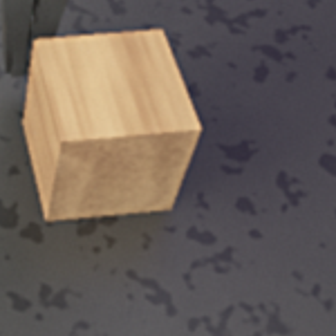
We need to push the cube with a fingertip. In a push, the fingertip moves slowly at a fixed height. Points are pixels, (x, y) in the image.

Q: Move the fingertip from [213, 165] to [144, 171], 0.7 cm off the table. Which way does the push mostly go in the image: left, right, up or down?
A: left

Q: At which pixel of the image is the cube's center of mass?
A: [103, 125]

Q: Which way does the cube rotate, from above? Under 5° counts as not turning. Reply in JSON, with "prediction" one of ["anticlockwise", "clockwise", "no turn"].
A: {"prediction": "clockwise"}
